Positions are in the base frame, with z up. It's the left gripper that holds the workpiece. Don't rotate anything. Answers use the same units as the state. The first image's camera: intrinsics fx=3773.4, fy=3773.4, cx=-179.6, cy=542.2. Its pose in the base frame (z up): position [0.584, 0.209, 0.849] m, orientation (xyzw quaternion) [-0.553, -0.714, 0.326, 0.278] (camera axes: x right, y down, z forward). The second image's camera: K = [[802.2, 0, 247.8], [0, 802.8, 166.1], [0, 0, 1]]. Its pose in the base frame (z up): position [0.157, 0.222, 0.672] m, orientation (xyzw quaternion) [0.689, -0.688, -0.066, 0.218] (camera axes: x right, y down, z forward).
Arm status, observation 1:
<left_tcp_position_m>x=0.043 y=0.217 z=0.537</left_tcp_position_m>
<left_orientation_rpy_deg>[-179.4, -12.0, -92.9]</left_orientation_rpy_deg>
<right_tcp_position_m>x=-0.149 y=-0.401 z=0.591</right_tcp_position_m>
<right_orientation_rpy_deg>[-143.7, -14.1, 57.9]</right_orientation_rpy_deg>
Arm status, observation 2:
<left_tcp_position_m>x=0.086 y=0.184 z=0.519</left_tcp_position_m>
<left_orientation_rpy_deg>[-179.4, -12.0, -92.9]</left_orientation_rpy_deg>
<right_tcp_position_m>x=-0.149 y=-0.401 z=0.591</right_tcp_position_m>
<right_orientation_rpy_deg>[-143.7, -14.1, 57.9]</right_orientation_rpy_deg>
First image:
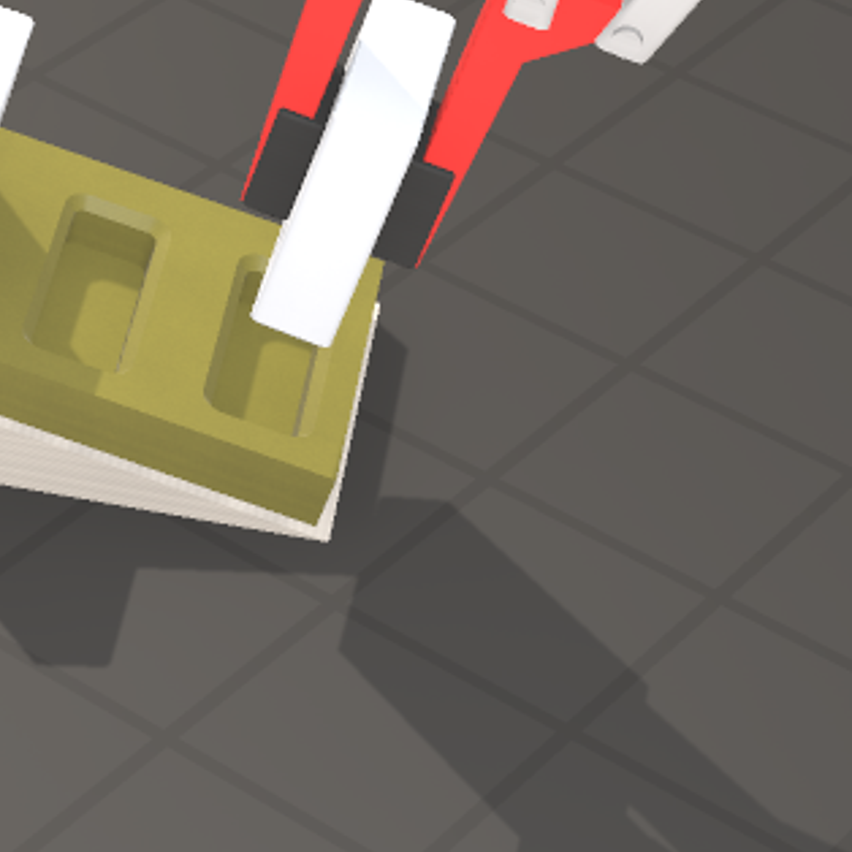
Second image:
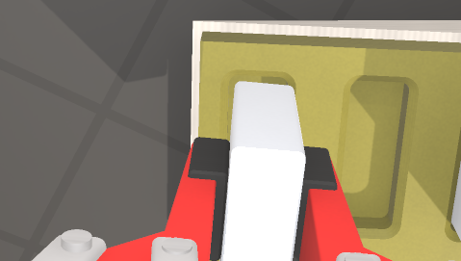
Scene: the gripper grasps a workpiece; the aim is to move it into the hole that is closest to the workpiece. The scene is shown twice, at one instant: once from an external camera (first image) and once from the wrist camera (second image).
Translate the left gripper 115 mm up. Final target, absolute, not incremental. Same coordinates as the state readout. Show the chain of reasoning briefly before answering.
Now at x=0.086 y=0.184 z=0.519
Move by x=0.000 y=0.000 z=0.115
x: 0.086 + 0.000 = 0.086
y: 0.184 + 0.000 = 0.184
z: 0.519 + 0.115 = 0.634
Final answer: x=0.086 y=0.184 z=0.634

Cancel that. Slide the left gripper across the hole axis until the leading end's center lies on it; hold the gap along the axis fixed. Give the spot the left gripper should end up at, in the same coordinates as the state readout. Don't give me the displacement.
x=0.080 y=0.184 z=0.519

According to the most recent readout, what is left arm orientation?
[-179.4, -12.0, -92.9]
